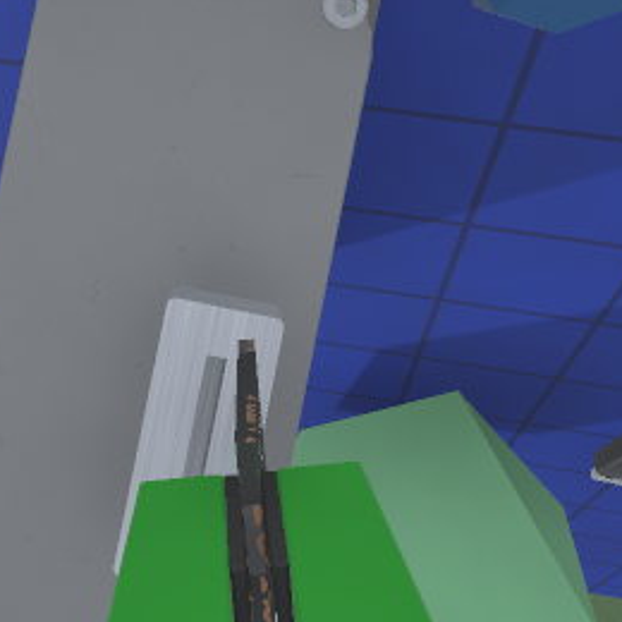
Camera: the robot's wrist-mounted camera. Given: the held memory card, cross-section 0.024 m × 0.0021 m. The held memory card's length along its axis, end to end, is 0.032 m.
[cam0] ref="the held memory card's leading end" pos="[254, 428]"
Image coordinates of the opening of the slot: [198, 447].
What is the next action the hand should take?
Swing the held memory card's back end 8° up in the image, pivoting on its leading end. Roll it 17° clockwise, as seen from its back end. Shift the held memory card 7.3 mm left and 3.5 mm down in the image. Then push it straight in.
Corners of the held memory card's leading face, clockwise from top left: [238, 339], [254, 338], [270, 514], [254, 515]
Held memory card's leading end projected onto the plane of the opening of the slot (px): [253, 421]
